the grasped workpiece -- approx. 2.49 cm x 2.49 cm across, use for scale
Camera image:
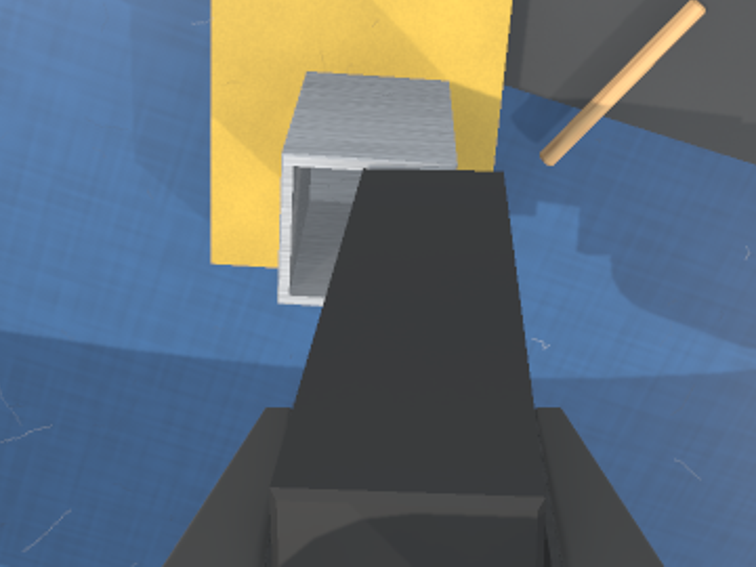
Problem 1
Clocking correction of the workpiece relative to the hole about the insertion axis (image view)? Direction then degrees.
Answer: CW 4 deg
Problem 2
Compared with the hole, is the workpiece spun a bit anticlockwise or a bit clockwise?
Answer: anticlockwise
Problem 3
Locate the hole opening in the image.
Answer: (364, 237)
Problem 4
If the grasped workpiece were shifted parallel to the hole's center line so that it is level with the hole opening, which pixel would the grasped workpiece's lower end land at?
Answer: (432, 224)
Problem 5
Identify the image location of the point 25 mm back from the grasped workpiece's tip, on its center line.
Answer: (428, 300)
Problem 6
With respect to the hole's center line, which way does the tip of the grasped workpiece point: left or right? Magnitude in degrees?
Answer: 3 deg right
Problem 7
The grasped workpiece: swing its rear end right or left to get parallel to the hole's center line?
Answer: right
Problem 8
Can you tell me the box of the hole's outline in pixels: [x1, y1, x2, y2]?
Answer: [288, 166, 444, 304]
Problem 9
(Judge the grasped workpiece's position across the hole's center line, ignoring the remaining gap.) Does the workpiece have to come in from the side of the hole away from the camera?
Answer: No
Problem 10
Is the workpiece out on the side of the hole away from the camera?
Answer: No
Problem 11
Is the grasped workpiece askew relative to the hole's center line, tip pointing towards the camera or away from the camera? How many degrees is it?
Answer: 6 deg away
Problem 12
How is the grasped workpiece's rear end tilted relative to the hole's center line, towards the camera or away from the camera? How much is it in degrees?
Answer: 6 deg towards
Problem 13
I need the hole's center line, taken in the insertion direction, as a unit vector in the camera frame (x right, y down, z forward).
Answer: [0.00, -0.33, 0.94]
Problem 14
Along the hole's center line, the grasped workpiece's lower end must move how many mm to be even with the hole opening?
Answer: 3.2 mm
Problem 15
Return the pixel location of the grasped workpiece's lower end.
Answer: (432, 233)
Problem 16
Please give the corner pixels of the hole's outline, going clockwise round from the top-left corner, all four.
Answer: (293, 166), (444, 175), (432, 304), (288, 295)
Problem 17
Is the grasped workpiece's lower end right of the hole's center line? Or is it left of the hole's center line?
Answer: right
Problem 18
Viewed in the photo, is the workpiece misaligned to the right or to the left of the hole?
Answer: Right
